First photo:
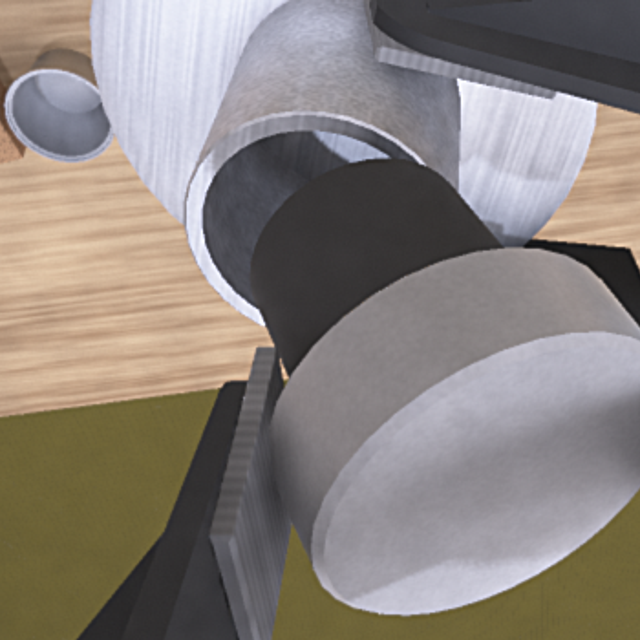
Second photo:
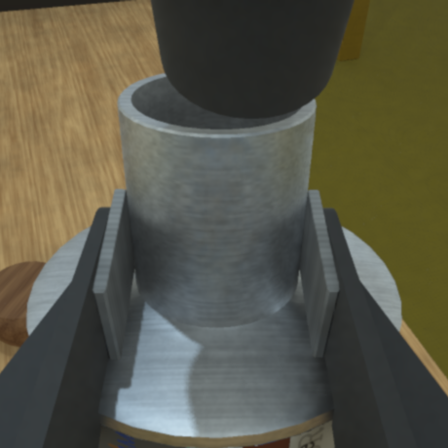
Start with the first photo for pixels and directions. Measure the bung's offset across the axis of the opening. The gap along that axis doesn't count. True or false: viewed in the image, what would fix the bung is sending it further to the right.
False
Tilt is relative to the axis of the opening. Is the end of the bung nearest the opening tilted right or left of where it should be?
left
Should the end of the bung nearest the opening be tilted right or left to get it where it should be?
right
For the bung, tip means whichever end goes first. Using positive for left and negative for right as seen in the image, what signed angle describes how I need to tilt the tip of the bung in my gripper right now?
-27°
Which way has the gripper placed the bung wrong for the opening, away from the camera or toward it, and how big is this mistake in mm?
Toward the camera, 5 mm.
